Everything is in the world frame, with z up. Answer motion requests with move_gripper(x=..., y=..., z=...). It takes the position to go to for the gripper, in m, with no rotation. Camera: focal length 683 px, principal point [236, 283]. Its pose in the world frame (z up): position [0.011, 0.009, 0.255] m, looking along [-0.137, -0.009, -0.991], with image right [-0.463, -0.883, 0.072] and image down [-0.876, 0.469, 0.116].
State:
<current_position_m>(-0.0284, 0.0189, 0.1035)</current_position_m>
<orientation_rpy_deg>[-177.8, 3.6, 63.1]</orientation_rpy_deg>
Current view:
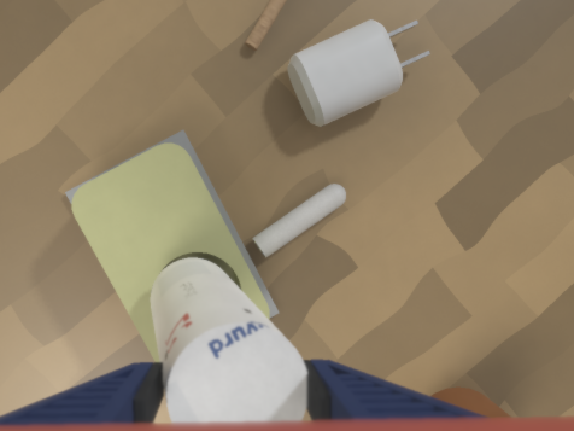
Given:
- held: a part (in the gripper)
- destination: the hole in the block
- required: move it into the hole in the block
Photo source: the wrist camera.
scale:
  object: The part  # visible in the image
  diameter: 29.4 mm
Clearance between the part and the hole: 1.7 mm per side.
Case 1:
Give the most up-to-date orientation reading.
[-177.8, 3.6, 63.1]

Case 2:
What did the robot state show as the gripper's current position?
(-0.0284, 0.0189, 0.1035)

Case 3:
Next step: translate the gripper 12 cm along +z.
move_gripper(x=-0.0284, y=0.0189, z=0.2235)
